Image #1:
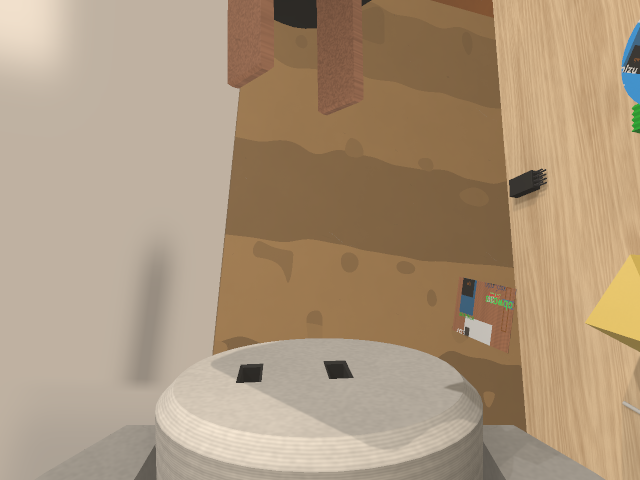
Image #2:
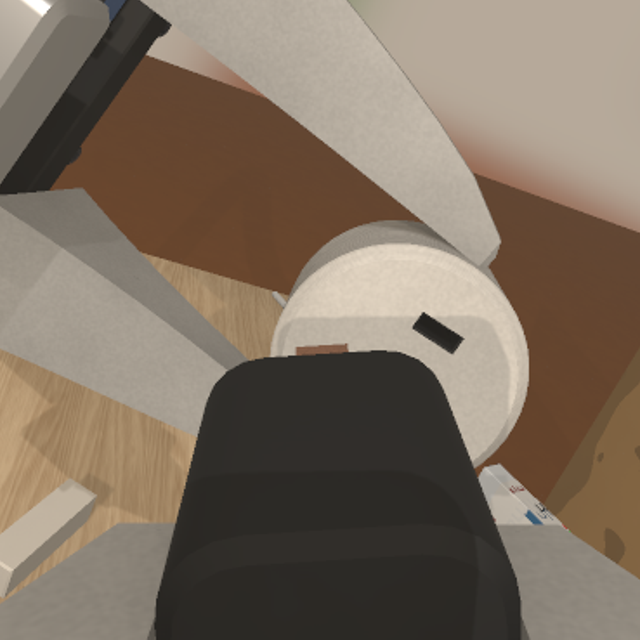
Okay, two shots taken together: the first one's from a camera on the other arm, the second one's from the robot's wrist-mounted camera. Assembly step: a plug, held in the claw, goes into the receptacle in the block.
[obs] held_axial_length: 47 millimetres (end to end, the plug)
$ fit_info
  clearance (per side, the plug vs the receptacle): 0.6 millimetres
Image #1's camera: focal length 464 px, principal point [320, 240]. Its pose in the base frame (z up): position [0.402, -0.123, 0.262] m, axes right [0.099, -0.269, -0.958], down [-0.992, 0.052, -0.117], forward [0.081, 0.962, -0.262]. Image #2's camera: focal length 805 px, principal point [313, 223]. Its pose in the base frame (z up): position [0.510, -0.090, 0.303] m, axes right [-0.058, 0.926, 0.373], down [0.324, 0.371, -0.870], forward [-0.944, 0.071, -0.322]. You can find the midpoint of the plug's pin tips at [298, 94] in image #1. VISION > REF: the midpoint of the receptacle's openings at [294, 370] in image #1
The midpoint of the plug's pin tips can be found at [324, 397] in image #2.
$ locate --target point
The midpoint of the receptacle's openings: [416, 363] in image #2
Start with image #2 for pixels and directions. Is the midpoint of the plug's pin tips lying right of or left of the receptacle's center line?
Left
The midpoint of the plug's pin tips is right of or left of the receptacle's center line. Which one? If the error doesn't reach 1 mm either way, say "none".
Left
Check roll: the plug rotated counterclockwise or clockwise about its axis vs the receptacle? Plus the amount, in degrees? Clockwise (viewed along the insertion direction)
36° counterclockwise
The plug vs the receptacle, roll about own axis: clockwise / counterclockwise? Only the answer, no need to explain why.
Counterclockwise
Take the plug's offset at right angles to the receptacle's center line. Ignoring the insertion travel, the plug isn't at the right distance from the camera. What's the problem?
It's too close to the camera.
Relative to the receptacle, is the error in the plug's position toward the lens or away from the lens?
Toward the lens
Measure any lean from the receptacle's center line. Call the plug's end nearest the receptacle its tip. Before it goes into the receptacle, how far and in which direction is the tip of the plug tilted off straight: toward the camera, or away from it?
4° toward the camera
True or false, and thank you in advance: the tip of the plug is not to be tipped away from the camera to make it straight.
False
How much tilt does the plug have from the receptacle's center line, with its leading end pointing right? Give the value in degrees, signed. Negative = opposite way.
-6
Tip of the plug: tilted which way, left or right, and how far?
6° to the left
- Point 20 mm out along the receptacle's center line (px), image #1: [292, 233]
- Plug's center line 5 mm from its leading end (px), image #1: [298, 51]
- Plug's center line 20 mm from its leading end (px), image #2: [330, 487]
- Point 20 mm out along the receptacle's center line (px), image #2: [422, 410]
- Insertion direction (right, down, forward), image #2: [0.08, -0.17, 0.98]
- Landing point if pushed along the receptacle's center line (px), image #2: [340, 316]
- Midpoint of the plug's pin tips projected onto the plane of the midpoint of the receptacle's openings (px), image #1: [303, 412]
